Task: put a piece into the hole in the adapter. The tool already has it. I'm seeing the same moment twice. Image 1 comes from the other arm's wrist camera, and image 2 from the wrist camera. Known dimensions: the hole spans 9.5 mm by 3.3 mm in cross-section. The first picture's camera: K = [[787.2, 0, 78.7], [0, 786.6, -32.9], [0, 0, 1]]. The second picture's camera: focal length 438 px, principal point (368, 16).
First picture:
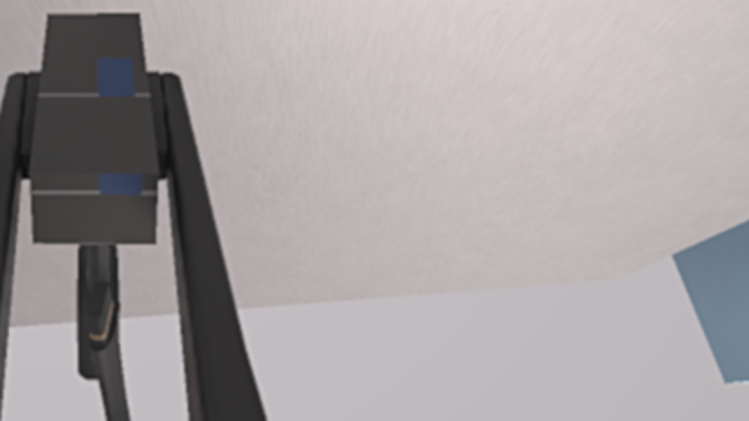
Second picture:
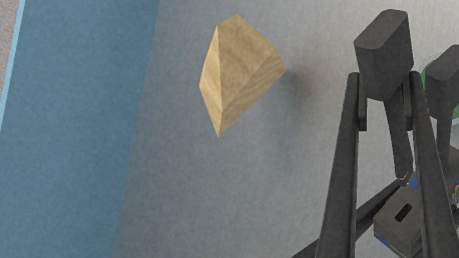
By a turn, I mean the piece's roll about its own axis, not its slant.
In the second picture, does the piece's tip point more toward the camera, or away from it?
Away
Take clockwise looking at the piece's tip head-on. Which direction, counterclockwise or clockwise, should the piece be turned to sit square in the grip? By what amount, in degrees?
29.3 deg clockwise
